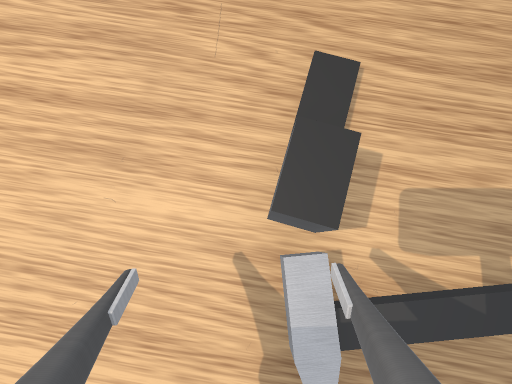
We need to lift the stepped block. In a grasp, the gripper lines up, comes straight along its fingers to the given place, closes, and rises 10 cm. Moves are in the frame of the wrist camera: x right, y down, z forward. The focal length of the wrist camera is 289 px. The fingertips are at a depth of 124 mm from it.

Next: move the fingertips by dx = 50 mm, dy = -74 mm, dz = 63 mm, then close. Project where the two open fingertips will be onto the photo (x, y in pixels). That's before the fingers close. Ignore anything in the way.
(254, 132) and (382, 129)

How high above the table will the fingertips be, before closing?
23 mm

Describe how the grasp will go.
It's held firmly, and lifts cleanly.

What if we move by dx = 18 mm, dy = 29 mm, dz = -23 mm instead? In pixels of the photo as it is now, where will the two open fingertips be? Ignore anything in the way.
(163, 376) and (399, 369)

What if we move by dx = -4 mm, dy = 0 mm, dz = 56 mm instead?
(168, 248) and (301, 244)
